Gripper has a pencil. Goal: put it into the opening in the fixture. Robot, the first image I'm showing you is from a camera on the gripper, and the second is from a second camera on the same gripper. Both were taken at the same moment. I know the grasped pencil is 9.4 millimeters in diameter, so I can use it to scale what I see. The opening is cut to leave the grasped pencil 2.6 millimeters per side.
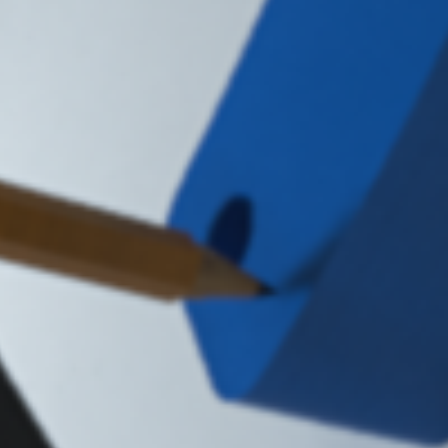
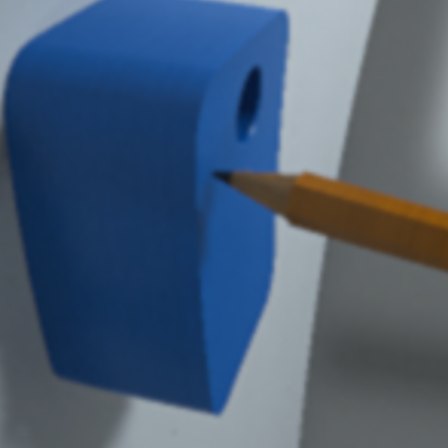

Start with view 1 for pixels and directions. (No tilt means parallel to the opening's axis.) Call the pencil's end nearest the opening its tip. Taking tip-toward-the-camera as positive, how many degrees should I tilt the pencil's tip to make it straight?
8 degrees

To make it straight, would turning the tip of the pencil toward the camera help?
Yes

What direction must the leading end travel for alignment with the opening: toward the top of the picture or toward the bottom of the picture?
Up

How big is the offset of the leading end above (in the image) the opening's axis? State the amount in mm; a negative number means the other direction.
-5

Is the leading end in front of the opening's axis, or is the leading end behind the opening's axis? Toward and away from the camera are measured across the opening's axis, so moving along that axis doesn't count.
In front

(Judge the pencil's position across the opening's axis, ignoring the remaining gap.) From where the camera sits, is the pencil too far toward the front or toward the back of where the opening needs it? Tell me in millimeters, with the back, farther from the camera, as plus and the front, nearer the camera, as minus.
-20 mm
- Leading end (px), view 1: (274, 292)
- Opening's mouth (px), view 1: (226, 239)
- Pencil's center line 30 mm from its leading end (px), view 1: (86, 243)
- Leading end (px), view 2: (213, 173)
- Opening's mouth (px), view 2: (249, 106)
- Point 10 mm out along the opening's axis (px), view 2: (298, 114)
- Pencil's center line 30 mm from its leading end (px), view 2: (376, 221)
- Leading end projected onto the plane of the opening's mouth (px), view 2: (212, 172)
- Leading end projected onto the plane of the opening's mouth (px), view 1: (276, 293)

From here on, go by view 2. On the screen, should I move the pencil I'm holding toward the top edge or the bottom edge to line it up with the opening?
top

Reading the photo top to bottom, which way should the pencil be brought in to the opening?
Toward the top

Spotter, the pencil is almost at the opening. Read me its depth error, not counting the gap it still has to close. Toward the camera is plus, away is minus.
+16 mm

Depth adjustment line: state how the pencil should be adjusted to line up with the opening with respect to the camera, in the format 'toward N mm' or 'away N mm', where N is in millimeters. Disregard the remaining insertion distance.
away 16 mm
